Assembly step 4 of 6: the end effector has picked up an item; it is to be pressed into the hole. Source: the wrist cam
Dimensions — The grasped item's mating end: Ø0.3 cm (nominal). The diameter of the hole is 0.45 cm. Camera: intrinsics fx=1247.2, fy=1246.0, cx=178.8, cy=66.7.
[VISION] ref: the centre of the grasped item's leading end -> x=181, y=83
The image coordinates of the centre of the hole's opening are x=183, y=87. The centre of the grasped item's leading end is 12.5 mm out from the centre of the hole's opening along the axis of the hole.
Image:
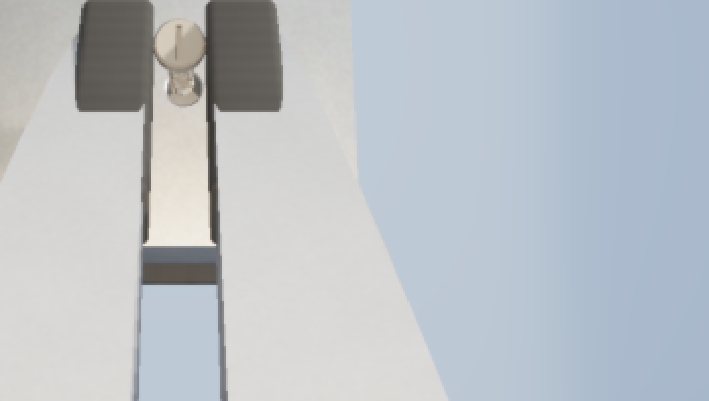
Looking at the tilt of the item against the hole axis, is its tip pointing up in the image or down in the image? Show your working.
Tip at x=181, y=83
10 mm back along its center line: x=180, y=59
If it were straight, that would be at x=182, y=63
The difference has a component of 4.2 px up in the image
At about 8.54 px/mm, that's 4.2 / 8.54 = 0.5 mm
Its tail end leans asin(0.5 / 10) = 3° that way, so its tip points down in the image
Final answer: Down
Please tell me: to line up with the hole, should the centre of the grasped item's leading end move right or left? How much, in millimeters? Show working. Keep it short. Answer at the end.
Tip at x=181, y=83, hole at x=183, y=87
Gap along the axis ≈ 12.5 mm
Pushed straight in, it lands at x=181, y=105
Its miss has a component of 2.0 px left
Scale that way ≈ 7.62 px/mm
Offset = 2.0 / 7.62 = 0.3 mm
Final answer: Right, 0.3 mm
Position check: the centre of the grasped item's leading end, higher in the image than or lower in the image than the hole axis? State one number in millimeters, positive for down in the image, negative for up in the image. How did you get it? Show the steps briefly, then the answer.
Tip at x=181, y=83, hole at x=183, y=87
Gap along the axis ≈ 12.5 mm
Pushed straight in, it lands at x=181, y=105
Its miss has a component of 17.8 px down in the image
Scale that way ≈ 7.44 px/mm
Offset = 17.8 / 7.44 = 2.4 mm
Final answer: 2.4
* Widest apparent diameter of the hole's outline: 34 px
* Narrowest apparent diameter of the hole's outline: 33 px
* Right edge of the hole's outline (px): x=200, y=87
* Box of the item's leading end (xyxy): [169, 72, 194, 95]
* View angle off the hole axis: 13 degrees
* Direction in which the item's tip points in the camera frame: [0.02, 0.29, 0.96]
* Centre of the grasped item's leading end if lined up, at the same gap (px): x=184, y=64
